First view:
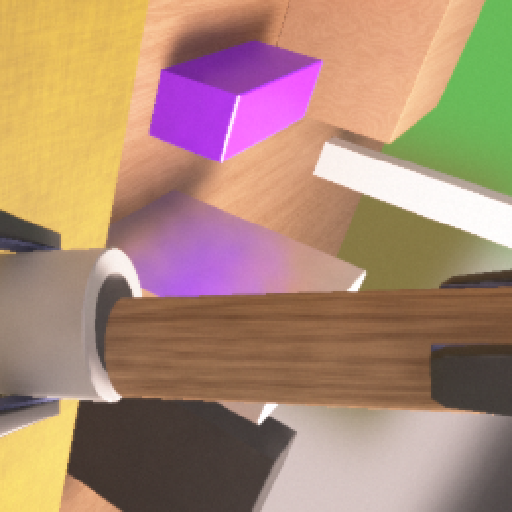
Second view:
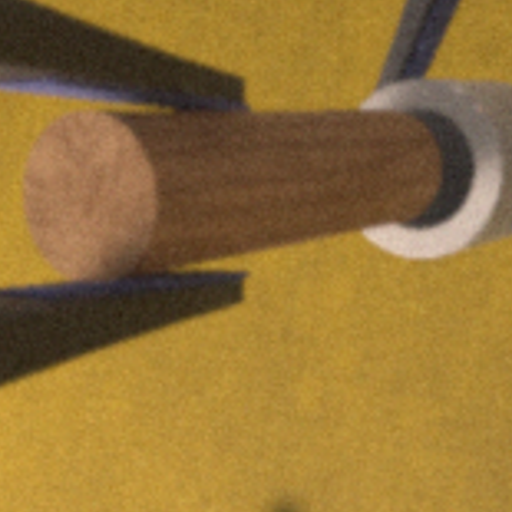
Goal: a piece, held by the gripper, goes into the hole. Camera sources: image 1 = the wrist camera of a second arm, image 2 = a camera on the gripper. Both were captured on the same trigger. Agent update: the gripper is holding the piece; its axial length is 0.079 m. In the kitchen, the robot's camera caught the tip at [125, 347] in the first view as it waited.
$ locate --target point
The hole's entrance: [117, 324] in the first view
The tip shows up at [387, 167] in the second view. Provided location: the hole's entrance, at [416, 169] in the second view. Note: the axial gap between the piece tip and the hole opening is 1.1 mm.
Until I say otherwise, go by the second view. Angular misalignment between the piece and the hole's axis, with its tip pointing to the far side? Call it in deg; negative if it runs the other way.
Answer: 1
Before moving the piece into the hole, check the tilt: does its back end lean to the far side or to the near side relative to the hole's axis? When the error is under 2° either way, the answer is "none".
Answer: none
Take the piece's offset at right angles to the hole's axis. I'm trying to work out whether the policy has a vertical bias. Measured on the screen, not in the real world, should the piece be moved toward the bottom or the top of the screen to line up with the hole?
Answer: Bottom
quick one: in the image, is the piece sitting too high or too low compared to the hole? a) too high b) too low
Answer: a
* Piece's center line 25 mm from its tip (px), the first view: [252, 348]
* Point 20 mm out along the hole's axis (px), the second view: [361, 175]
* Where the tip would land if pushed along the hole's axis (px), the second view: [390, 166]
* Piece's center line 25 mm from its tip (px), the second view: [317, 174]
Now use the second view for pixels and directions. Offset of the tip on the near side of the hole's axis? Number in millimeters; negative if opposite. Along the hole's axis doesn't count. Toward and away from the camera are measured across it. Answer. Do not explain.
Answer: -5
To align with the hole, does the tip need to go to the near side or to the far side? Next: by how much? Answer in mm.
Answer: 5 mm to the near side
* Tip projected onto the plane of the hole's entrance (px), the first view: [120, 347]
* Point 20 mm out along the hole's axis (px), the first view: [217, 325]
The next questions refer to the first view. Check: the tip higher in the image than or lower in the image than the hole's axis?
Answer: Lower
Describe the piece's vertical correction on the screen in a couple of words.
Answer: Move it up
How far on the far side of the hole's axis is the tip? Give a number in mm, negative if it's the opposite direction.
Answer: 2
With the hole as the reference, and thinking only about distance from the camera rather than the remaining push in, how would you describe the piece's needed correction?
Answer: Closer to the camera
